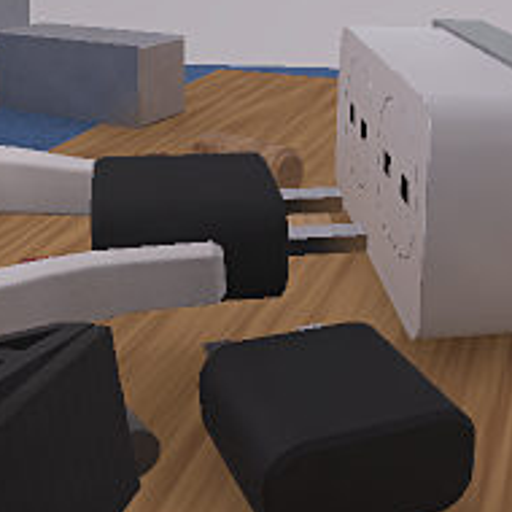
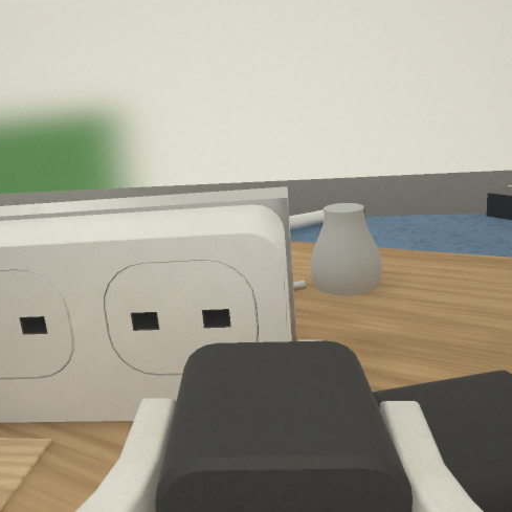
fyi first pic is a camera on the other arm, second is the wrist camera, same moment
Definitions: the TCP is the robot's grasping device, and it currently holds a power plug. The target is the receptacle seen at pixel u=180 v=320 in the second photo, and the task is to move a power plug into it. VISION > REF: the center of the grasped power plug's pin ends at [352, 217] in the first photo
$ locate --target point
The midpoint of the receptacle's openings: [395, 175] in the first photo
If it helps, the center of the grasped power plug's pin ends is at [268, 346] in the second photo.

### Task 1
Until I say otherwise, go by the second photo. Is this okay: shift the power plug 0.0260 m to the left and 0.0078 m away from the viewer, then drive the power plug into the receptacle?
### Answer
Not yet. Tilt the power plug's rear end 4 degrees to the left, pivoting on its tip. Turn it 3 degrees anticlockwise, as seen from its rear end. Then make that move, and guide it straight in.

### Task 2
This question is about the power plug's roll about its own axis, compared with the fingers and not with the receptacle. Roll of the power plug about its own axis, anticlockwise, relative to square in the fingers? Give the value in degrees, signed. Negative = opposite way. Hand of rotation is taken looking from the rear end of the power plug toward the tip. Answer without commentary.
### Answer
0
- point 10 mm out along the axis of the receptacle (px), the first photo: [357, 176]
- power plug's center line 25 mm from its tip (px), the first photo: [243, 222]
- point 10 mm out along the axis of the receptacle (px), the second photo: [173, 335]
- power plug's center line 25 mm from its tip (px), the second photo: [273, 401]
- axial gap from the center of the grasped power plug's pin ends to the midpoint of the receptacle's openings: 0.0157 m
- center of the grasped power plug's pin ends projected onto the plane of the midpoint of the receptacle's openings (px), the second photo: [270, 320]
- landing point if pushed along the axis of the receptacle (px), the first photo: [419, 215]

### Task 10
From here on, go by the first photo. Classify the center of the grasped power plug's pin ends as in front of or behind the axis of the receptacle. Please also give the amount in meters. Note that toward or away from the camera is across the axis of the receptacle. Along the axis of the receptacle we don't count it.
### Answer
in front, 0.0253 m

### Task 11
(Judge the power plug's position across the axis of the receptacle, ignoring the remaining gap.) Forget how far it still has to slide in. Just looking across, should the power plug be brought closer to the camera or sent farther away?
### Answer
farther away

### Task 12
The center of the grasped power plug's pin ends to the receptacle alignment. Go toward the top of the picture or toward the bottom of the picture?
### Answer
up

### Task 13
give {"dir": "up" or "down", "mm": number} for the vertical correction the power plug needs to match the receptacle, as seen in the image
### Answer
{"dir": "up", "mm": 9.8}

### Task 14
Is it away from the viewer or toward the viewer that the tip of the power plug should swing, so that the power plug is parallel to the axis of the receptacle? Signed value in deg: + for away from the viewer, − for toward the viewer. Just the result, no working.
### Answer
-5

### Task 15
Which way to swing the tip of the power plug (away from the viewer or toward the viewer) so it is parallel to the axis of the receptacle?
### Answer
toward
